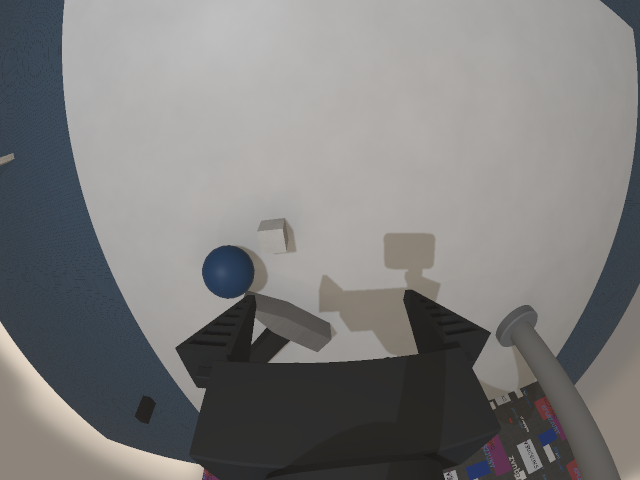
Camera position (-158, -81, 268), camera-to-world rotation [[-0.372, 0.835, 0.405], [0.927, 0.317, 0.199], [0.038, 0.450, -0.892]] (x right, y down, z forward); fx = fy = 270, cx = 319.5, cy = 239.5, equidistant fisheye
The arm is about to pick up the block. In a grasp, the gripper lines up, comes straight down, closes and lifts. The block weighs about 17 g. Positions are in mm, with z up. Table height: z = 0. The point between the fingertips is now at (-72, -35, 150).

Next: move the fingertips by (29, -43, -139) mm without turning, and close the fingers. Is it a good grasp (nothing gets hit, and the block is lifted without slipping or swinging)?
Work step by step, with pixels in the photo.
Open fingertips: (233, 223) and (313, 220)
Their height above the table: 10 mm
Way in: clear.
The fingers overlap it by 18 mm from their tips.
Width at the pads: 26 mm
Once gripped, the pads press on it head-on.
Weight: about 17 g
Center of mass: (273, 235), 13 mm horizontally from the middle of where it's gripped
The pads can hold that.
Answer: Yes.
